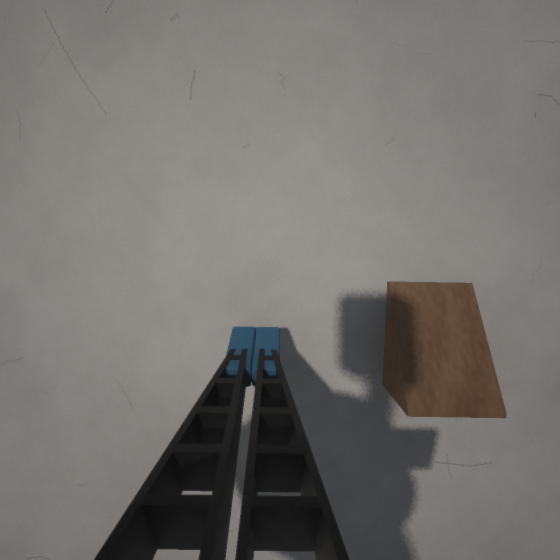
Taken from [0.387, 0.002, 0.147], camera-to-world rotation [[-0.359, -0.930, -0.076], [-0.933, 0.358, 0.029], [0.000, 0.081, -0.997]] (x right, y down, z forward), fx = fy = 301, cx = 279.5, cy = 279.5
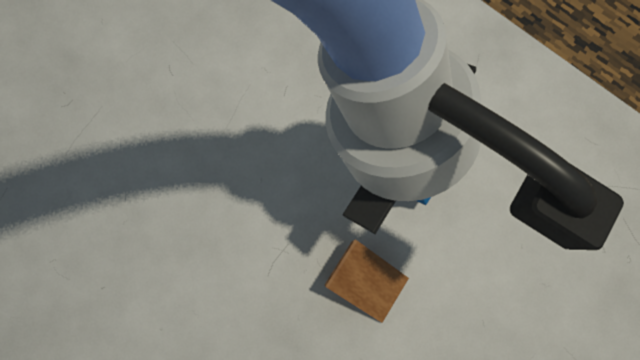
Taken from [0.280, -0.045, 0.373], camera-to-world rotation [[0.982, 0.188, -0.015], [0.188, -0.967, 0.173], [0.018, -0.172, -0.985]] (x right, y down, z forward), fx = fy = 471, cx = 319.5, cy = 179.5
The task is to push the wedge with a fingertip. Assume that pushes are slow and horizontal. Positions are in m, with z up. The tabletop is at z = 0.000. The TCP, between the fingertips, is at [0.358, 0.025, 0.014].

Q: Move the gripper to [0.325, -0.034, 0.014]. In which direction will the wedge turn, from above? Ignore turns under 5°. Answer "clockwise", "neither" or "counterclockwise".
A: neither

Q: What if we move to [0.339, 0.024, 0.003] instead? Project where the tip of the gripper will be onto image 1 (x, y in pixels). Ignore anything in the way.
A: [273, 363]

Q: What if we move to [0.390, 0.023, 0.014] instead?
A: [233, 266]
